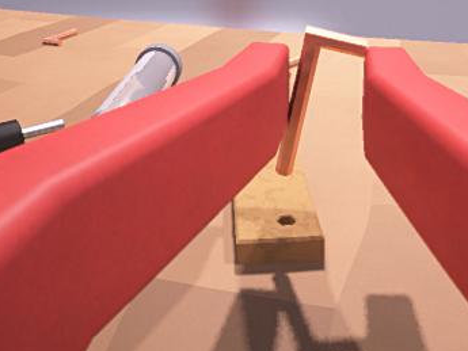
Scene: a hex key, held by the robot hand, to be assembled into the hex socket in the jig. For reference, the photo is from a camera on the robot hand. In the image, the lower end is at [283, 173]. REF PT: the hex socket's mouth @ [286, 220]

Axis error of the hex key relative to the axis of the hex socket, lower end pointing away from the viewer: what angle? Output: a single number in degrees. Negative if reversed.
-1

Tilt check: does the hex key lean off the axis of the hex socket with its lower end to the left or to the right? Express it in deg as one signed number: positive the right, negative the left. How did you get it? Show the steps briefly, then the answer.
Lower end at [283, 173]
30 mm back along its center line: [310, 52]
If it were straight, that would be at [283, 49]
The difference has a component of 27.4 px to the right
At about 4.53 px/mm, that's 27.4 / 4.53 = 6.0 mm
Its top leans asin(6.0 / 30) = 12° that way, so its lower end points to the left
Answer: -12

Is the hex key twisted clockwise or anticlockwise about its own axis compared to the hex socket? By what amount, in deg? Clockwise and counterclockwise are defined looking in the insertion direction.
Hard to tell from this view: probably between 35 degrees clockwise and 2 degrees anticlockwise. I'd look again from closer, or from another side.

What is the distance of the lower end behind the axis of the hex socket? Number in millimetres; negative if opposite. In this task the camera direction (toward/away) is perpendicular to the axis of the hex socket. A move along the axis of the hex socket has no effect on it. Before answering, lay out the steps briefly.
Lower end at [283, 173], hex socket at [286, 220]
Gap along the axis ≈ 13.1 mm
Pushed straight in, it lands at [283, 220]
Its miss has a component of 0.0 px toward the viewer
Scale that way ≈ 2.08 px/mm
Offset = 0.0 / 2.08 = 0.0 mm
Answer: 0.0

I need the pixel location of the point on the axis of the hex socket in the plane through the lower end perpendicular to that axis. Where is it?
[286, 173]

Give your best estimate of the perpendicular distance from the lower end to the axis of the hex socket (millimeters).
0.7 mm
